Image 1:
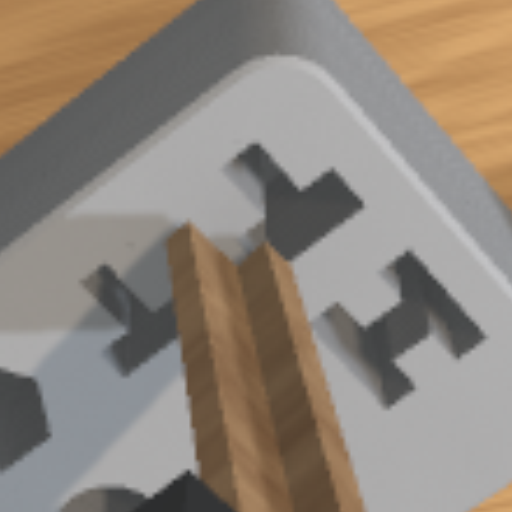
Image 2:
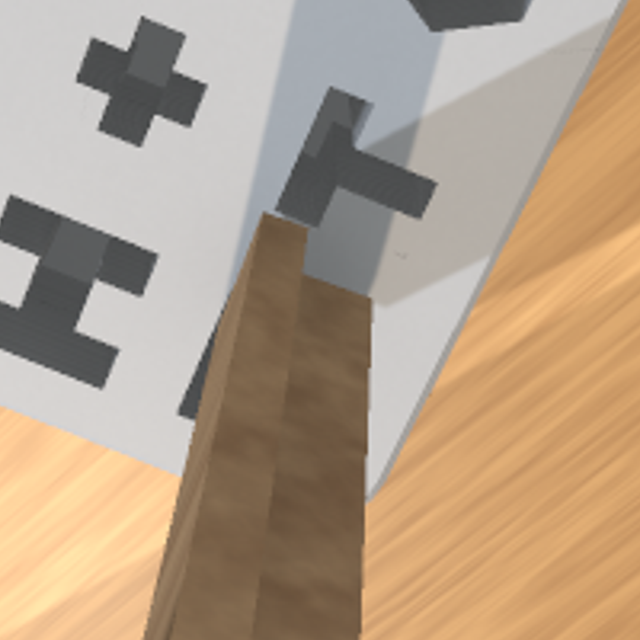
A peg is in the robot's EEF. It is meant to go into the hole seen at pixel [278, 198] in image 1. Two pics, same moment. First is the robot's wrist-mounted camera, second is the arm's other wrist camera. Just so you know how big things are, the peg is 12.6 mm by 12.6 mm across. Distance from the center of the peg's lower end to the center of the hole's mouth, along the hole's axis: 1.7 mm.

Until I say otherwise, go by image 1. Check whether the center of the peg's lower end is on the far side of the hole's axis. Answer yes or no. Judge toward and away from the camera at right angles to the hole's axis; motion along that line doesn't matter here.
yes

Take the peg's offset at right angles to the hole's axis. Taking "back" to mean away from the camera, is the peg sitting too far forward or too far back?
too far back

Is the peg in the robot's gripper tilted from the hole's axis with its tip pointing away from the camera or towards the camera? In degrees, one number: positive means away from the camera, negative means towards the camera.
2

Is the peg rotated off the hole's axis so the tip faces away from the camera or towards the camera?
away

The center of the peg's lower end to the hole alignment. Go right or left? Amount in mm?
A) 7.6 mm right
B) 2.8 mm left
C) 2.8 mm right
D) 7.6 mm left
A

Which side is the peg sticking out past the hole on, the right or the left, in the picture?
left

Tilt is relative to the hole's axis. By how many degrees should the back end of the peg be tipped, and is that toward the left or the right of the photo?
5°, toward the left.

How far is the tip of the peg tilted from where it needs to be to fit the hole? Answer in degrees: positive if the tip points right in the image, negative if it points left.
-5°
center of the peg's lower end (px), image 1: [214, 264]
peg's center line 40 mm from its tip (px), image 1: [249, 440]
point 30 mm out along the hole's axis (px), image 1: [288, 327]
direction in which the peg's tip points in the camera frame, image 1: [-0.12, -0.35, 0.93]
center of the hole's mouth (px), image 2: [271, 379]
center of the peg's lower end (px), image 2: [303, 289]
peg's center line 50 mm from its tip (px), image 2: [261, 600]
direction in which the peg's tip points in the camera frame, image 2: [0.12, -0.41, 0.90]
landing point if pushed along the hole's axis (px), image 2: [303, 283]
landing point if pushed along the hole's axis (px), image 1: [214, 257]

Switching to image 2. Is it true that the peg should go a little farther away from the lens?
Yes
